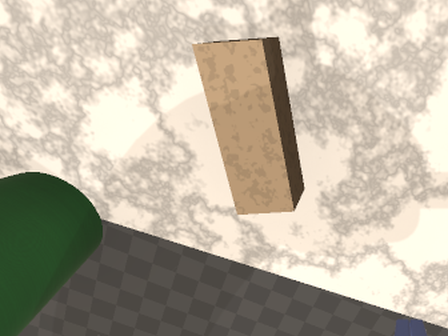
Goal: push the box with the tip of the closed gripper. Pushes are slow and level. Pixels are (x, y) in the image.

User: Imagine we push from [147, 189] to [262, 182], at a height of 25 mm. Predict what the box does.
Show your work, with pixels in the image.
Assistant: In the image, it goes mostly right.
The center of mass is at [257, 128]. Projected to the push's height, it's at [251, 133].
The push's line passes below the center of mass.
Pushing right, below the center of mass, turns it counterclockwise.
Answer: It slides, and turns counterclockwise by about 25° (seen from above).
